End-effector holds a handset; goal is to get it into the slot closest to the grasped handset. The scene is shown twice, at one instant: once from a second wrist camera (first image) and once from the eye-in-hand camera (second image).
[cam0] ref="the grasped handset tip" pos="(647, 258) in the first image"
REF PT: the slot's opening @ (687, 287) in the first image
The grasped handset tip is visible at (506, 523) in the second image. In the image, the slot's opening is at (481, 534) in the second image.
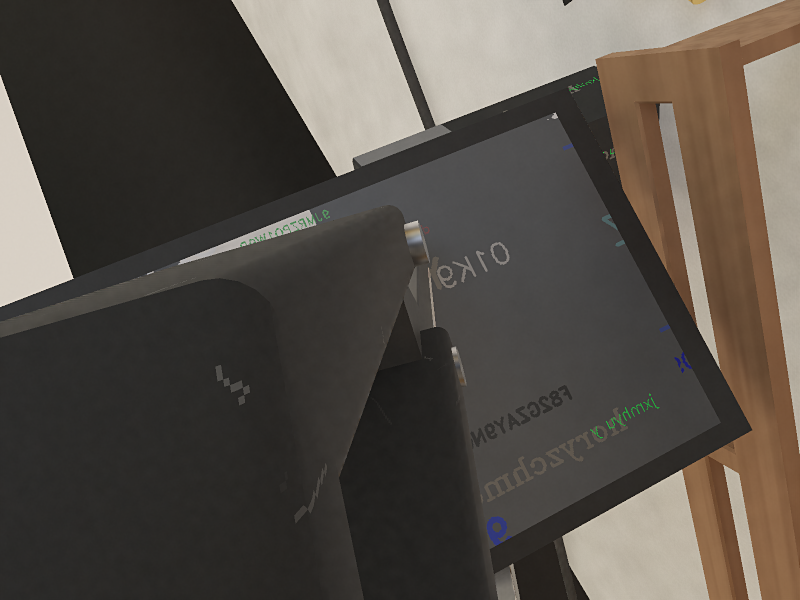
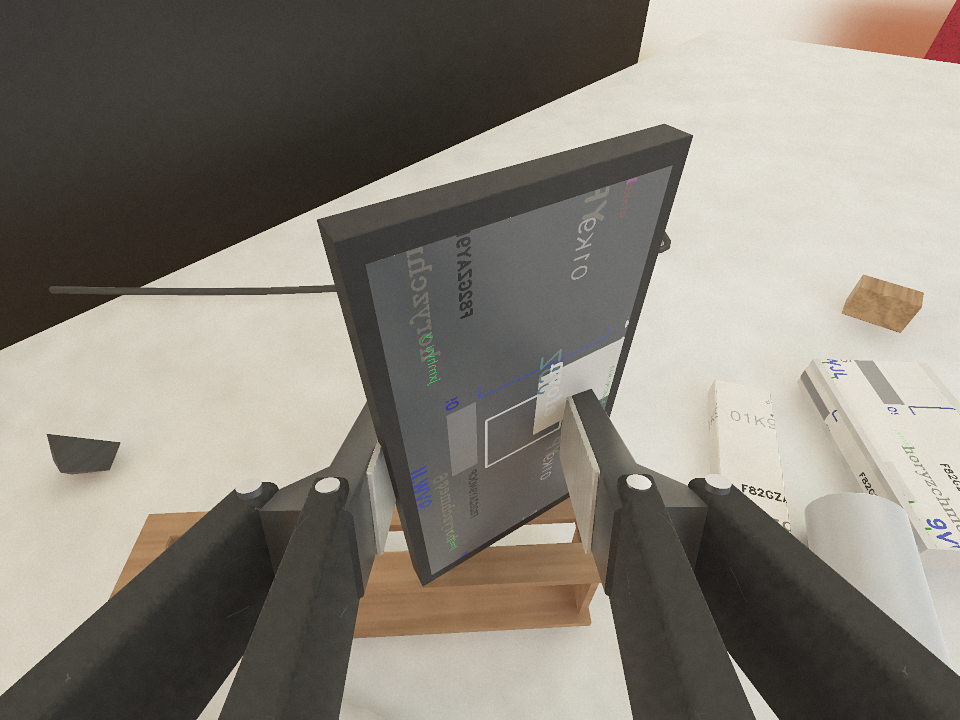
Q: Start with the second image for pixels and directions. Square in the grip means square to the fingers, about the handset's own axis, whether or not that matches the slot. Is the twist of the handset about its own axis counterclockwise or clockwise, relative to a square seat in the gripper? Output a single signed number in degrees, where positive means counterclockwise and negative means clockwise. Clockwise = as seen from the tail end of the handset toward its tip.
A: 31.1
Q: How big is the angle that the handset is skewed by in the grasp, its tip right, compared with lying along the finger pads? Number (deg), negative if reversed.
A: 0.0
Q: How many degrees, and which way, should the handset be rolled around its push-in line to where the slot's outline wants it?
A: 28.8° clockwise.
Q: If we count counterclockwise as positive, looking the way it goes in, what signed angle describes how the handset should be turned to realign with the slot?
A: -28.8°
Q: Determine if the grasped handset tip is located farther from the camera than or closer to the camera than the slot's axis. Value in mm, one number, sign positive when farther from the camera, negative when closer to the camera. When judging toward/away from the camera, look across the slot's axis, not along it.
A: 0.8
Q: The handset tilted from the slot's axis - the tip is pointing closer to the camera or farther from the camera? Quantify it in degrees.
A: 0.0°
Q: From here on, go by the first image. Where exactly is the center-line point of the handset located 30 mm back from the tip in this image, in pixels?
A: (513, 321)
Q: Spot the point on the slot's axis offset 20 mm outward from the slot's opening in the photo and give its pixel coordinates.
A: (603, 328)
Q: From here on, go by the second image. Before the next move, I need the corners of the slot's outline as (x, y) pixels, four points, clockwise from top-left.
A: (383, 527), (576, 517), (580, 541), (381, 551)
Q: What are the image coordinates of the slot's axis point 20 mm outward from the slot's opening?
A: (480, 508)
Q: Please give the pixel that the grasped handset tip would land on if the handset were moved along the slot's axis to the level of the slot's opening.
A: (506, 532)
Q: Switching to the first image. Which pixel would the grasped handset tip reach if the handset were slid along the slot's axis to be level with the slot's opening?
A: (679, 243)
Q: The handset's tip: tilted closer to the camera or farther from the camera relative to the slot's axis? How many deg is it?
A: 0.0°
